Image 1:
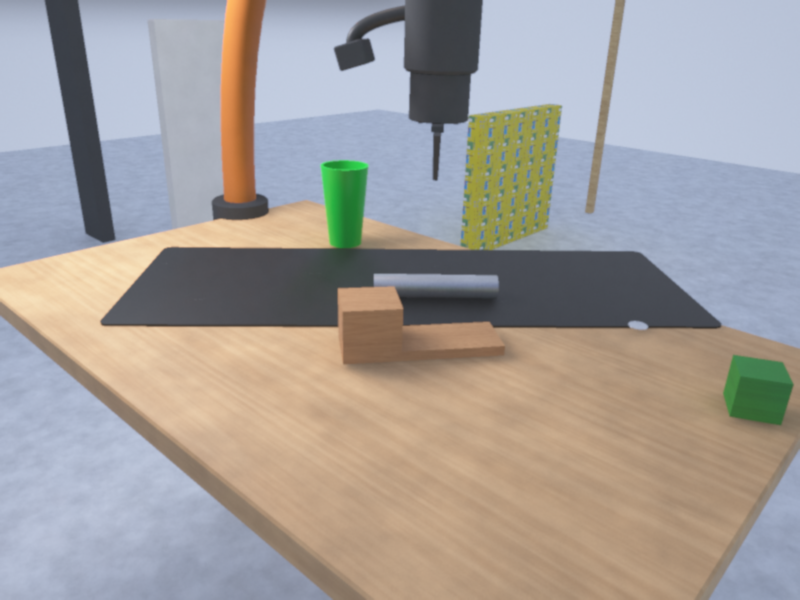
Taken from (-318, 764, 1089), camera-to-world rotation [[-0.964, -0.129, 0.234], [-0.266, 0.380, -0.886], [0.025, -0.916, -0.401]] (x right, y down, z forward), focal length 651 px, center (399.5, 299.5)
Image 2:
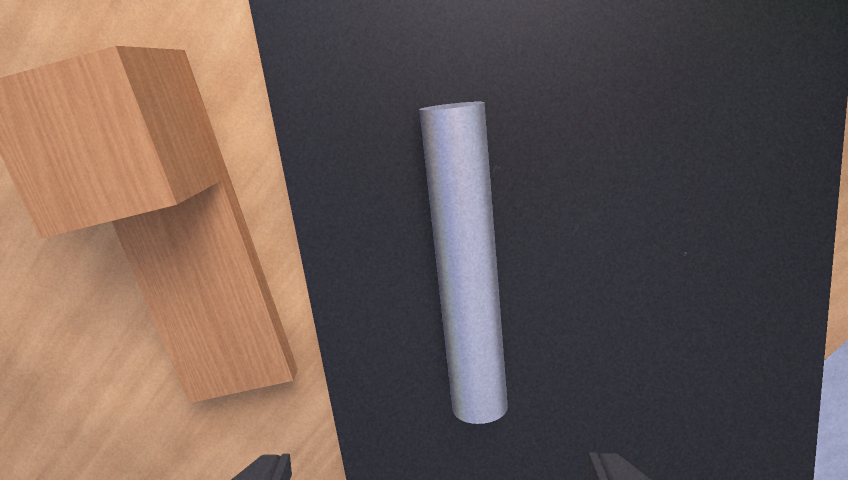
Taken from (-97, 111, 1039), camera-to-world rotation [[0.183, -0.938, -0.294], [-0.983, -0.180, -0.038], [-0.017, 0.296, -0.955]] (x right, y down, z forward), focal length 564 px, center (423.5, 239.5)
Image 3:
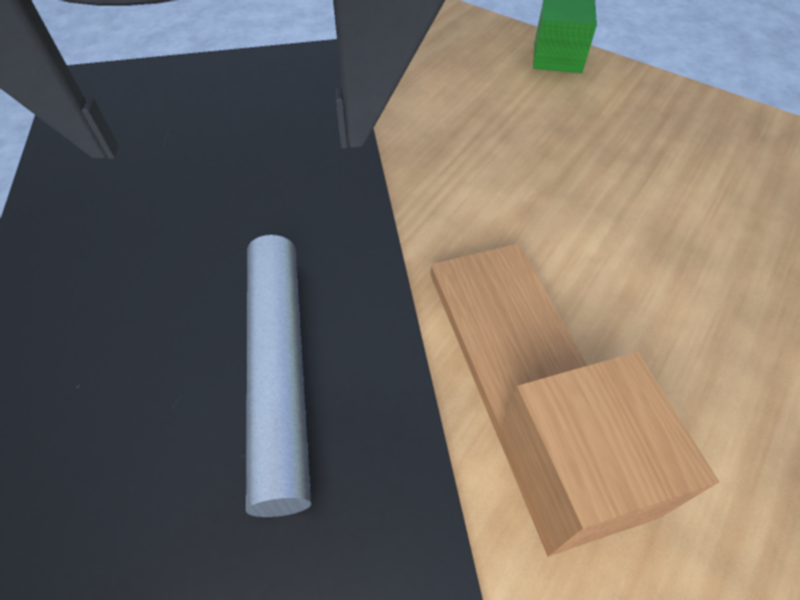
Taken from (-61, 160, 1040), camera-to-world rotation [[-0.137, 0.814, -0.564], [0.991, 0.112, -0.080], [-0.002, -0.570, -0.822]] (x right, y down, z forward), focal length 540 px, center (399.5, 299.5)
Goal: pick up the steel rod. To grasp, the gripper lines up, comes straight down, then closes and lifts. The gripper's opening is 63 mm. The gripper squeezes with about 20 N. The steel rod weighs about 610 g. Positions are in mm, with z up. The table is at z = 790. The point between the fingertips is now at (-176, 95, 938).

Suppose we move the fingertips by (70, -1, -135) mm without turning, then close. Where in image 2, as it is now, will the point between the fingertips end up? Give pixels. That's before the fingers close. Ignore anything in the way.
(471, 96)

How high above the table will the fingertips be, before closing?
13 mm

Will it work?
No

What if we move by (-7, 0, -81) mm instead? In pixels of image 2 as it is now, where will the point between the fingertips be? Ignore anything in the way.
(433, 323)

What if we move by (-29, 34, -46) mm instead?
(310, 421)

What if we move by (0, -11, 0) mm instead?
(490, 471)

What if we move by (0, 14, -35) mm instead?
(385, 366)

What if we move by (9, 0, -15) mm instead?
(446, 389)

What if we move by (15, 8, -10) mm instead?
(417, 371)
